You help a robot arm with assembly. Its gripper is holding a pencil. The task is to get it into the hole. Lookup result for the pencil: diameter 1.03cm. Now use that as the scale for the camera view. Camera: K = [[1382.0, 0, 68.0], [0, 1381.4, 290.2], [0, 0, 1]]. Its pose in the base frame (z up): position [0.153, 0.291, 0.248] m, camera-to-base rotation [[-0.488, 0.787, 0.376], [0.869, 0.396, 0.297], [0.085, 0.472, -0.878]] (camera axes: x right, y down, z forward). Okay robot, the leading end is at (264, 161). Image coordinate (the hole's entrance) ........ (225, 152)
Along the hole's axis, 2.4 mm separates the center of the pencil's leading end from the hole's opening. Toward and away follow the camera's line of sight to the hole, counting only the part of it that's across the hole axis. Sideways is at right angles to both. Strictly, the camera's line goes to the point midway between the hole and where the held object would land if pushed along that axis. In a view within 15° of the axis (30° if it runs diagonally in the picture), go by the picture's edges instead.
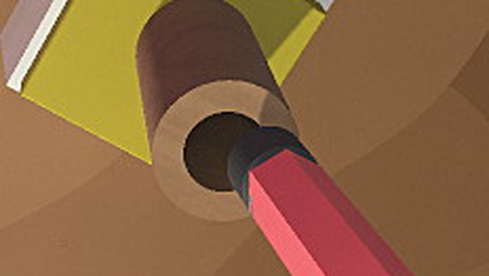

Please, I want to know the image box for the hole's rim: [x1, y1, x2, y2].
[183, 111, 268, 191]
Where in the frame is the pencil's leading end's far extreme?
(272, 188)
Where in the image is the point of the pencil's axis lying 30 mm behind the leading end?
(335, 255)
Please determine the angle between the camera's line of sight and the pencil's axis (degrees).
26°
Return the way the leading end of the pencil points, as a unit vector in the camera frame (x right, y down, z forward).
[-0.14, -0.43, 0.89]
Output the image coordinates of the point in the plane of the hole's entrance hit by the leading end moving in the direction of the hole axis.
(261, 154)
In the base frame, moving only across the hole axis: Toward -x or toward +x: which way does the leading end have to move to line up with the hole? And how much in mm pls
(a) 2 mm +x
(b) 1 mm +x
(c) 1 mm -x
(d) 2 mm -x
a
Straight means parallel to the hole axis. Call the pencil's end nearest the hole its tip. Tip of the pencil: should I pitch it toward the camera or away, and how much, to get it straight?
Away, 3°
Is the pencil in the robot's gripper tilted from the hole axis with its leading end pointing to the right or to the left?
Left
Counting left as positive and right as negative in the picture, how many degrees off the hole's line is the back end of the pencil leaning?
-7°
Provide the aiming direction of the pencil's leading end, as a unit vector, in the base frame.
[0.06, -0.02, -1.00]
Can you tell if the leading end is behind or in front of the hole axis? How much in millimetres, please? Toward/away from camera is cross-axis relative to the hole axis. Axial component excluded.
Behind, 2 mm
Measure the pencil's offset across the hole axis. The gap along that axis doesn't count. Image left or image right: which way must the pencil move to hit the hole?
Image left
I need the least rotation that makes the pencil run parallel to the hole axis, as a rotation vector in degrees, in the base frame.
[7, 4, 0]
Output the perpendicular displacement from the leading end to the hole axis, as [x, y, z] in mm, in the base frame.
[2.0, -4.2, -0.4]
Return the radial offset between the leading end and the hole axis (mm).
5 mm
